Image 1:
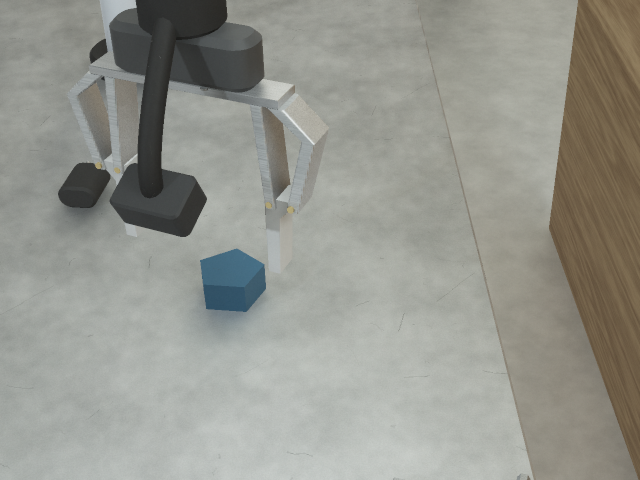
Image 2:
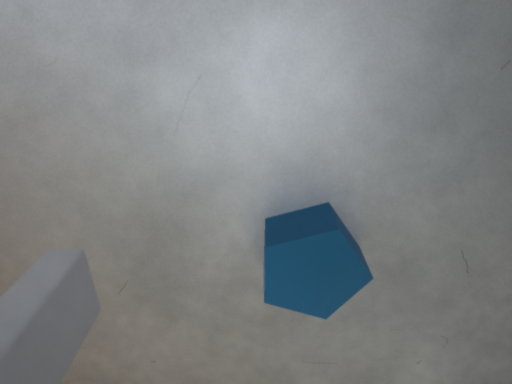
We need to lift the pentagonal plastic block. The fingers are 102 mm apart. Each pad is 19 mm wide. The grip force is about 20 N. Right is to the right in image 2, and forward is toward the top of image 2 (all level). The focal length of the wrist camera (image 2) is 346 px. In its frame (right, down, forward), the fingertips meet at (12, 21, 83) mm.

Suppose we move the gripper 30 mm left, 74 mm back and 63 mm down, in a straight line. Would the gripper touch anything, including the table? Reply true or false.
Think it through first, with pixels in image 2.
Path of the gripper's tip: (305, 280) to (220, 309)
Height above the table: 77 mm to 14 mm
After 87 mm, a finger hits the pentagonal plastic block at (358, 291).
Answer: true
